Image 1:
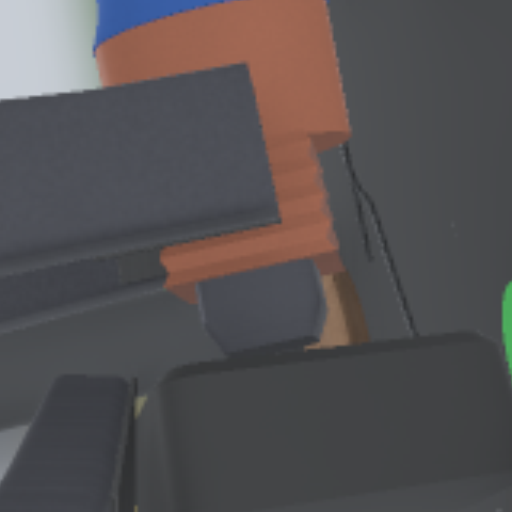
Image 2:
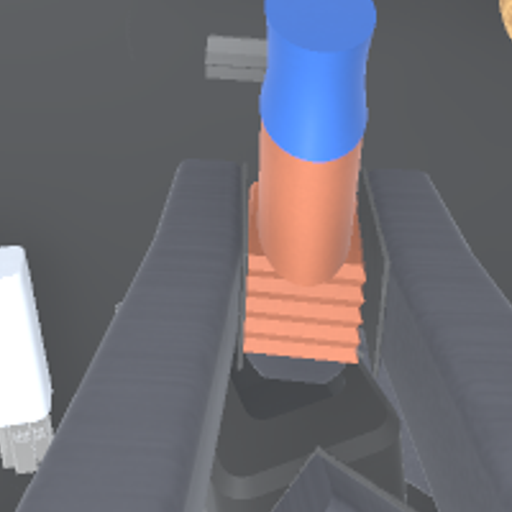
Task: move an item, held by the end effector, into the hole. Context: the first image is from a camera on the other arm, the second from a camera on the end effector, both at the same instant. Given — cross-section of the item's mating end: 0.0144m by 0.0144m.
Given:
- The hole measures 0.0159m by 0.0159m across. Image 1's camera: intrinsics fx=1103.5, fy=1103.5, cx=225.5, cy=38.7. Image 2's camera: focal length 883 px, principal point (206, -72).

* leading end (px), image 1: (273, 348)
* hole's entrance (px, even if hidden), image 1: (283, 377)
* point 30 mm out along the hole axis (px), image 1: (238, 153)
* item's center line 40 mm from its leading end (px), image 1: (212, 43)
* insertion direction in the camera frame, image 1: [0.17, 0.84, -0.51]
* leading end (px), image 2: (294, 354)
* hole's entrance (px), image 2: (282, 370)
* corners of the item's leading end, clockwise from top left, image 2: (260, 326), (328, 333), (331, 384), (257, 377)
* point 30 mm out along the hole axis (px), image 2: (261, 200)
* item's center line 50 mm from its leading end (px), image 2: (316, 52)
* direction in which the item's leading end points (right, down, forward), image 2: [-0.03, 0.96, 0.26]
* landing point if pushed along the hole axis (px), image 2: (296, 371)
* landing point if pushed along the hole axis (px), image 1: (278, 374)
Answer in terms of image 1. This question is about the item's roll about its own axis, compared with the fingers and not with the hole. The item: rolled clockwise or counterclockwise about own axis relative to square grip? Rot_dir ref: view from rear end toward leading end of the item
clockwise
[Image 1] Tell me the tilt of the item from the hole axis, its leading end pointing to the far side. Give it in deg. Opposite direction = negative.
9.3
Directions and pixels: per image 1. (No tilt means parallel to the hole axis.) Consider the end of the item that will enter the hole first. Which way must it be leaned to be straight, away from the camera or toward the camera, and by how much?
Toward the camera, 9.3°
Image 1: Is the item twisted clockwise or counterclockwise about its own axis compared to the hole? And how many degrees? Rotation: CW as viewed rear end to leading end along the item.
clockwise, 22.8°
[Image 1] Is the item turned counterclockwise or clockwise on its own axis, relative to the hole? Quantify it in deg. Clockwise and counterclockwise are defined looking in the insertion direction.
clockwise, 22.8°
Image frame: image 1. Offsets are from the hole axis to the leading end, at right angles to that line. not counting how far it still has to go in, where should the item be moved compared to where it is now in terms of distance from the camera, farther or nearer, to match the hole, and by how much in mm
farther, 2 mm
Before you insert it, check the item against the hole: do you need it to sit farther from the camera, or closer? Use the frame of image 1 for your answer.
Farther
